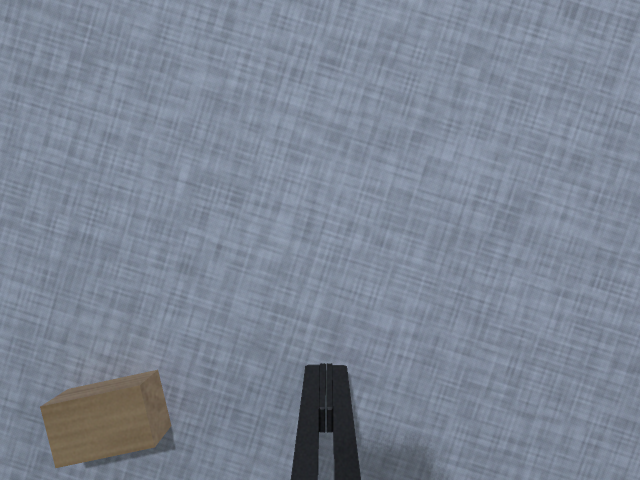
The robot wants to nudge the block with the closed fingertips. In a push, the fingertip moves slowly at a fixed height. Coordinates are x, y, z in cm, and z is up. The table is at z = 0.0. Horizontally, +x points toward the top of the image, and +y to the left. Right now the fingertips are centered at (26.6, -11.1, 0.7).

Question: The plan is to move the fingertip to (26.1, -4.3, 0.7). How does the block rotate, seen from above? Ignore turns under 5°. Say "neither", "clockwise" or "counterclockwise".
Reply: counterclockwise

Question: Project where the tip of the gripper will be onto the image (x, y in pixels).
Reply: (127, 385)

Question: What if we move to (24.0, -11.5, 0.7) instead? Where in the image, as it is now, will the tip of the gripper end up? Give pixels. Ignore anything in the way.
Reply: (335, 447)

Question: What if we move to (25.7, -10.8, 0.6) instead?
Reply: (315, 398)
